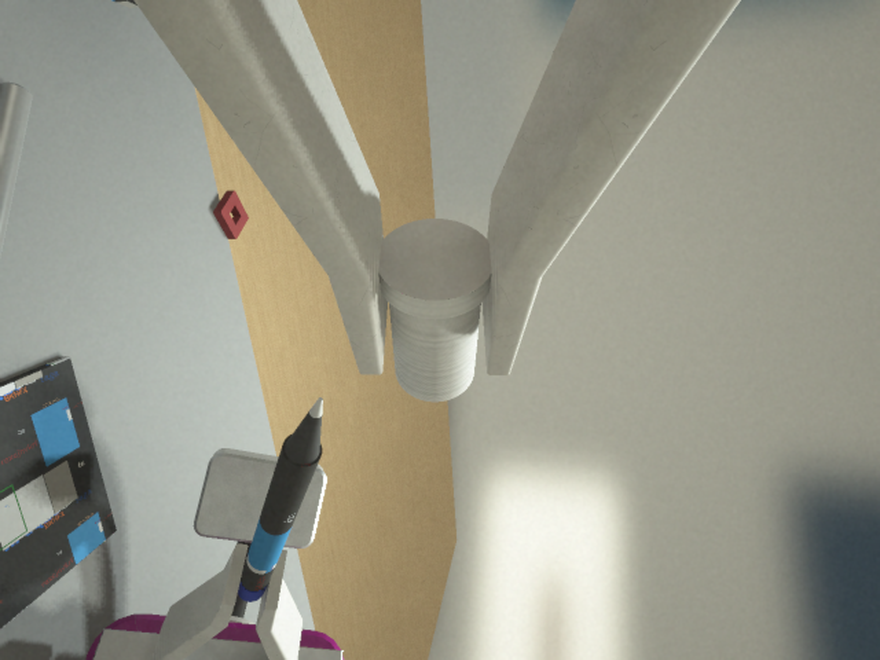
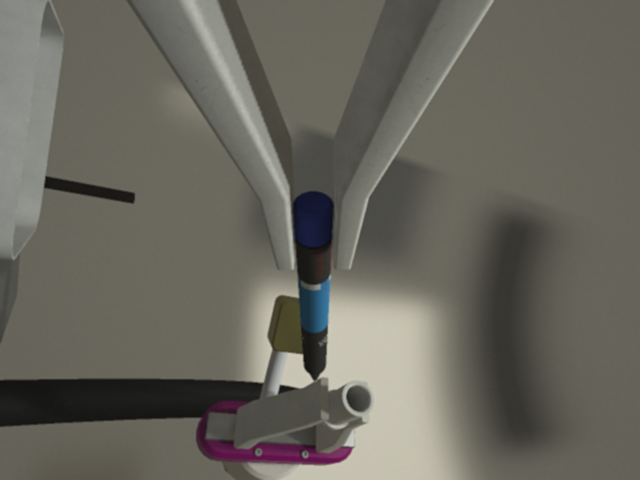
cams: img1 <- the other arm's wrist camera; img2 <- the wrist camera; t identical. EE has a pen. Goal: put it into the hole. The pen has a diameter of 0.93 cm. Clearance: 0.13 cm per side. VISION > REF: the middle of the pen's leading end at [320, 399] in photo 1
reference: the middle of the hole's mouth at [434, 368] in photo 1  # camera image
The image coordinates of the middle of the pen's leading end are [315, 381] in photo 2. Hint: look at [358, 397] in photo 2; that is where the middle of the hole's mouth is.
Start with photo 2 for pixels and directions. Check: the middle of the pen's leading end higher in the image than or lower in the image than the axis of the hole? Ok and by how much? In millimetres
Higher, 15.6 mm

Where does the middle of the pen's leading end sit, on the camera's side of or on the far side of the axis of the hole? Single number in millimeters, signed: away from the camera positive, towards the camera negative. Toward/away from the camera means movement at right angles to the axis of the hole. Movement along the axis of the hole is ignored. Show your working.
Photo 2: leading end at [315, 381], hole at [358, 397]
Photo 1: leading end at [320, 399], hole at [434, 368]
Let g be the gap along the axis, d the offset away from photo 2's camera, and s the offset downward in photo 2
s ≈ -15.6 mm
In photo 2 it looks -14.5 mm out along the axis: 0.48 g + 0.88 d + 0.07 s = -14.5
In photo 1 it looks -23.8 mm across the axis (right is positive): 0.86 d + 0.52 s = -23.8
Solving: g = 5.5 mm, d = -18.2 mm
=> -18.2

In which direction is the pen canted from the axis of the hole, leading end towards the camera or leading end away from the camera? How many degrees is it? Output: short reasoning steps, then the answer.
Leading end at [315, 381]
50 mm back along its center line: [314, 330]
If it were straight, that would be at [364, 346]
The difference has a component of 31.2 px towards the camera
At about 2.49 px/mm, that's 31.2 / 2.49 = 12.5 mm
Its rear end leans asin(12.5 / 50) = 14° that way, so its leading end points away from the camera
=> Away, 14 deg

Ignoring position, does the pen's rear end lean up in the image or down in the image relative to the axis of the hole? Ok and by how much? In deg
Up, 15 deg
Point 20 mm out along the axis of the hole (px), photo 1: [434, 418]
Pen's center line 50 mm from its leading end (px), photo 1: [281, 506]
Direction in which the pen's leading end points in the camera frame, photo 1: [0.35, -0.65, -0.67]
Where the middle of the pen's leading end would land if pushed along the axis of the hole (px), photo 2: [310, 384]
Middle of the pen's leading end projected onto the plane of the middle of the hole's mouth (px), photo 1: [316, 383]
